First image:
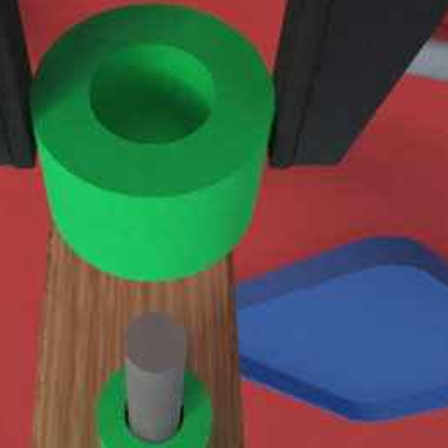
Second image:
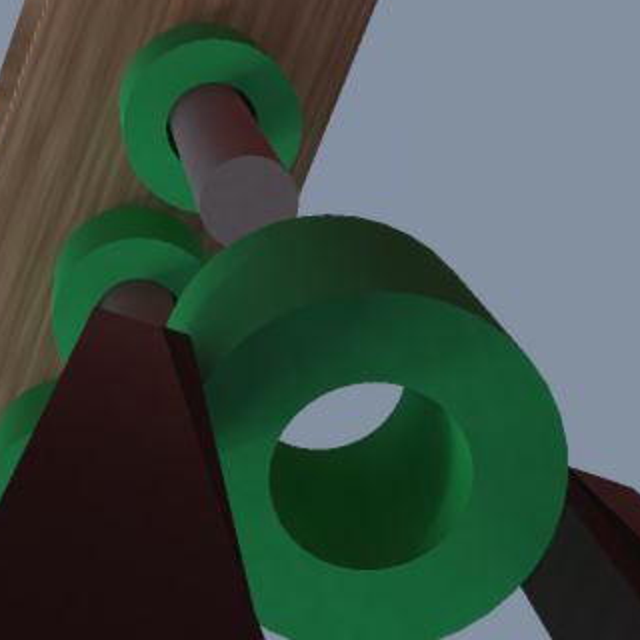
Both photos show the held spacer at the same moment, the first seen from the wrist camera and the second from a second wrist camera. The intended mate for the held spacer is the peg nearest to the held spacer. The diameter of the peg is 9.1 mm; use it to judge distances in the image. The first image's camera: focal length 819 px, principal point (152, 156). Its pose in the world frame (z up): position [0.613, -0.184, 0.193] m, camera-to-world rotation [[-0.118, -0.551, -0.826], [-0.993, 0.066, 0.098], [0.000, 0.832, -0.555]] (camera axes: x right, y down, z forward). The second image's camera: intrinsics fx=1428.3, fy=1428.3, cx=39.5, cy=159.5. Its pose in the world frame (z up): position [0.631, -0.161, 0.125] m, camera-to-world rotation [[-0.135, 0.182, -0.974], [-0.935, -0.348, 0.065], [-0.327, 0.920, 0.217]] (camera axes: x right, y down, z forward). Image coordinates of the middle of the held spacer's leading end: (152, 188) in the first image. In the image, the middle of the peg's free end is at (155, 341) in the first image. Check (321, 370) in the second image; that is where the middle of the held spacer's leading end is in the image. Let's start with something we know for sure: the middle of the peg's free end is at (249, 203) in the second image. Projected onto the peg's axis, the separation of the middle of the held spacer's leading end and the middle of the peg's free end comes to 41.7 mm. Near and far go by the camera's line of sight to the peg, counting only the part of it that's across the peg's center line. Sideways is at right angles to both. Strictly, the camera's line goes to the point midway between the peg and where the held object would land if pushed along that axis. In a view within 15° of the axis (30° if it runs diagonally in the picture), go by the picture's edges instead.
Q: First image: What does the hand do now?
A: It's lined up and straight, so guide it straight on.
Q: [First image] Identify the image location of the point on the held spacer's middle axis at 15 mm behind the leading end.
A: (152, 95)
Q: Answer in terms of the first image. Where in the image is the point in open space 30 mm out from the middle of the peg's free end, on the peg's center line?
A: (156, 242)
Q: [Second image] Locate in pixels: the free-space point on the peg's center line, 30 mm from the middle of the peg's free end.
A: (300, 310)
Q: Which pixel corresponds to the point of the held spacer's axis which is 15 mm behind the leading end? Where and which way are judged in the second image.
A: (369, 475)
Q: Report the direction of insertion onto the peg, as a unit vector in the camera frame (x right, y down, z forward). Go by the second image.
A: [0.02, -0.22, 0.97]
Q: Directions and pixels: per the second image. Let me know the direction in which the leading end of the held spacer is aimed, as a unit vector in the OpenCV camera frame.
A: [0.02, -0.22, 0.97]
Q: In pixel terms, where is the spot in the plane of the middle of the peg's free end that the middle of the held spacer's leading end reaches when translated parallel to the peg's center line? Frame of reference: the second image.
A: (243, 203)
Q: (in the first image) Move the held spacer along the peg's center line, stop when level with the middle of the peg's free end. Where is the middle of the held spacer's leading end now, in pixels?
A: (151, 342)
